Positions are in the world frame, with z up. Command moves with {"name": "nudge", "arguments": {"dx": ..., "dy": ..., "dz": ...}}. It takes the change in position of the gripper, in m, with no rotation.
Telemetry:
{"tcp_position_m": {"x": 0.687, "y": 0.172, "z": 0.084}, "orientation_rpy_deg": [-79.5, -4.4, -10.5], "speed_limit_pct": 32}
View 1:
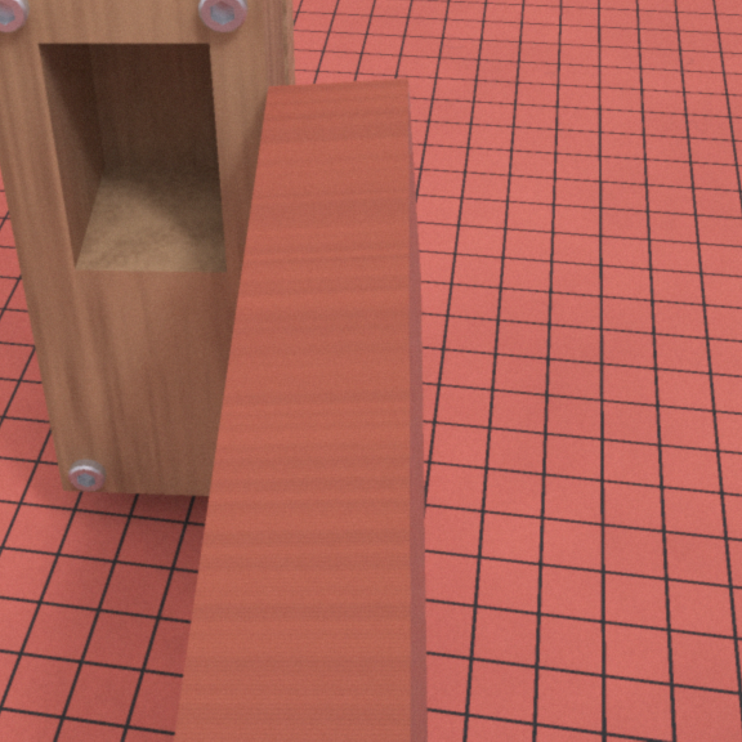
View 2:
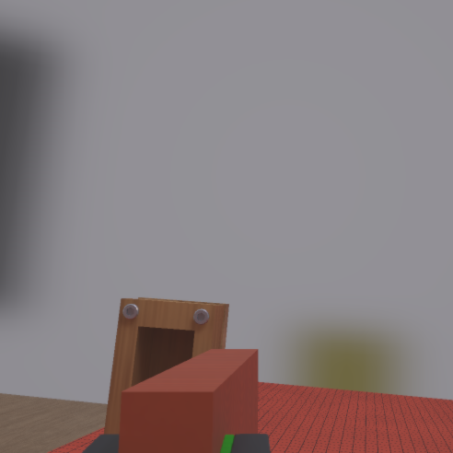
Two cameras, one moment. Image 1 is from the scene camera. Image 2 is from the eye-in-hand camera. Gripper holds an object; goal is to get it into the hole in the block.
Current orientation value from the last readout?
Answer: [-79.5, -4.4, -10.5]
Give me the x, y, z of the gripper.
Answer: {"x": 0.687, "y": 0.172, "z": 0.084}
